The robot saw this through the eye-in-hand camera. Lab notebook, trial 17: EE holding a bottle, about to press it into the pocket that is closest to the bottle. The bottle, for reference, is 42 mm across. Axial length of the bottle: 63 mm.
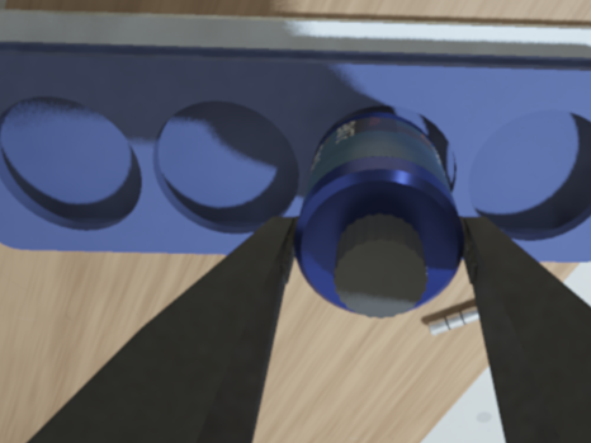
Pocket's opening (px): (384, 176)
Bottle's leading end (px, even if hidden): (376, 172)
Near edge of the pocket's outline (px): (383, 105)
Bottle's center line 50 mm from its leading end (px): (379, 249)
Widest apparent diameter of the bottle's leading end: 113 px
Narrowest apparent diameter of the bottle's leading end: 105 px
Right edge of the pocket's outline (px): (456, 175)
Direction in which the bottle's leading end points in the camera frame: [-0.02, -0.44, 0.90]
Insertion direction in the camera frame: [0.00, -0.47, 0.88]
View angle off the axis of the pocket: 24 deg
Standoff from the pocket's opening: 5 mm
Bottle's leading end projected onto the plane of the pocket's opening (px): (376, 165)
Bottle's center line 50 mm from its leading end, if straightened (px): (375, 254)
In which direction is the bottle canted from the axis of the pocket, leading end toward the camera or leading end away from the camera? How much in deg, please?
Away, 2 deg
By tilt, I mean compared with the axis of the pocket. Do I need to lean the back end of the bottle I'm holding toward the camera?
No.
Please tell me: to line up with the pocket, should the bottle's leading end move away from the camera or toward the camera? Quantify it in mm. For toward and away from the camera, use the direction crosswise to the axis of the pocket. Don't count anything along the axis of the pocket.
Away, 4 mm
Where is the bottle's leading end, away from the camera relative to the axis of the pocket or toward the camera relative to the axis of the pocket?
Toward
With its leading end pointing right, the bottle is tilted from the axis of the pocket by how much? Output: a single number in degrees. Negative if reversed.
-1
